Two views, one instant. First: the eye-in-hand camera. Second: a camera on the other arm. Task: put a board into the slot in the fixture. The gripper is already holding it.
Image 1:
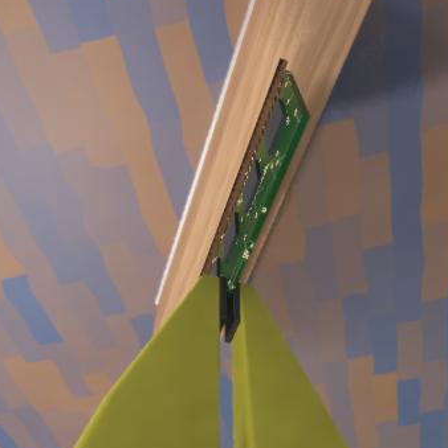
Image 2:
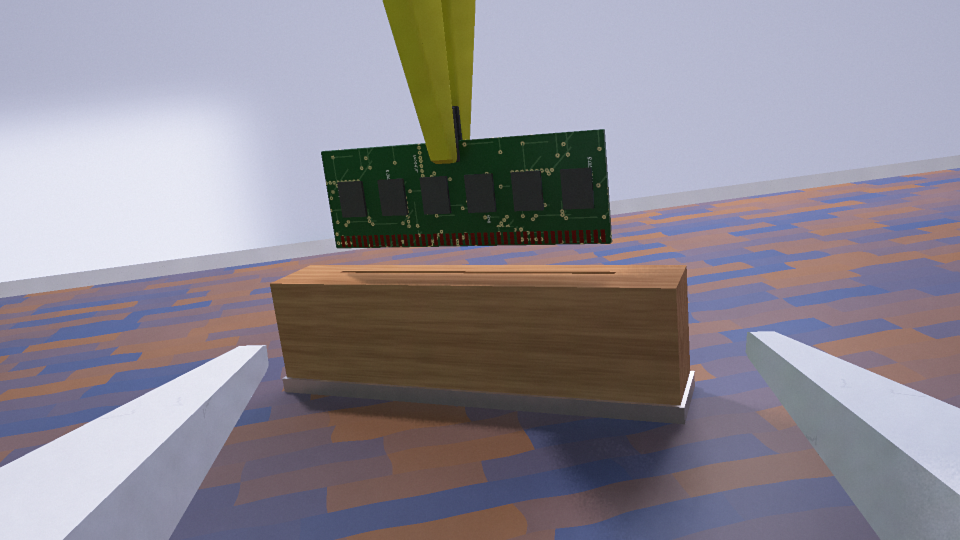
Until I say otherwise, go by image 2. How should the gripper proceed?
It's lined up and straight, so guide it straight in.
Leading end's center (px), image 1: [226, 231]
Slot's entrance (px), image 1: [225, 216]
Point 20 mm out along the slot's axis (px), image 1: [225, 254]
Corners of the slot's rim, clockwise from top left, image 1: [277, 65], [286, 68], [188, 324], [182, 322]
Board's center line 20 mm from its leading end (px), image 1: [226, 273]
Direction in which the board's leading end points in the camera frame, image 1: [-0.01, -0.61, 0.79]
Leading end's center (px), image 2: [464, 245]
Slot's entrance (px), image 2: [467, 272]
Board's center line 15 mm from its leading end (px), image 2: [458, 194]
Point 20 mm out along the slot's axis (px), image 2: [460, 205]
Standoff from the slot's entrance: 8.1 mm
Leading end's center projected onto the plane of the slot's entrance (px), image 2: [467, 272]
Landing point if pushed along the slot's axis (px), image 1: [225, 217]

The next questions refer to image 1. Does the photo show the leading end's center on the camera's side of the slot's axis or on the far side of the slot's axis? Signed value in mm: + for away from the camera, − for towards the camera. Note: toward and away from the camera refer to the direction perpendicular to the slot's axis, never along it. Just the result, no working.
0.2
